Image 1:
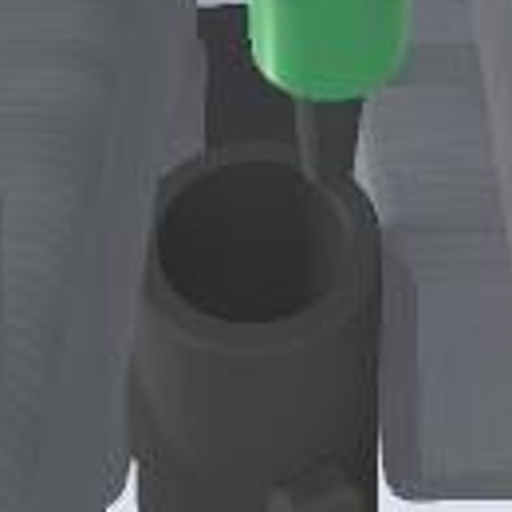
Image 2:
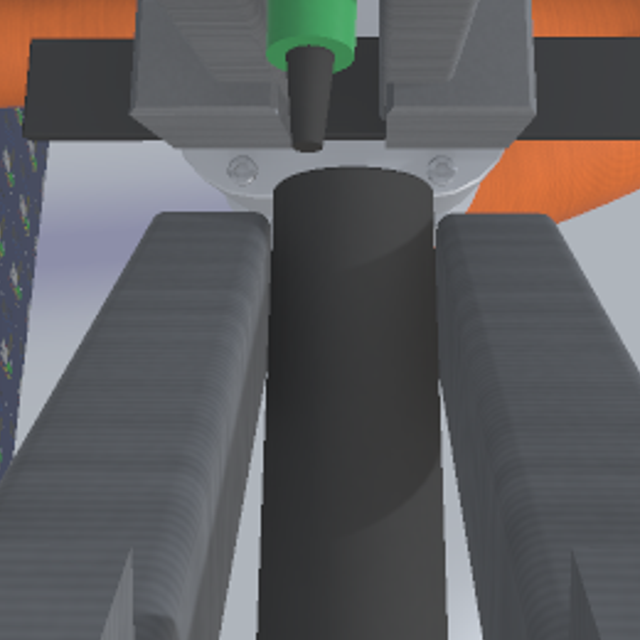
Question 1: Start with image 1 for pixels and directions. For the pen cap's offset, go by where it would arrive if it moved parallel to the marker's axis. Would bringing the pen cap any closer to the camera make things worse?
Yes
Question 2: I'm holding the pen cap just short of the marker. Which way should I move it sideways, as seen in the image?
Right.
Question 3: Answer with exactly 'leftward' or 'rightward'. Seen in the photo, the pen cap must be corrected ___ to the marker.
rightward
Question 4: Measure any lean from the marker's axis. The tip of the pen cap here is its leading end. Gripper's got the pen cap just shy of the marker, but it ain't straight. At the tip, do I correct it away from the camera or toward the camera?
Toward
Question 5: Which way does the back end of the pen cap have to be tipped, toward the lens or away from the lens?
Away from the lens
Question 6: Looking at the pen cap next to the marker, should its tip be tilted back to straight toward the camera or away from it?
Its tip should be tilted back toward the camera.
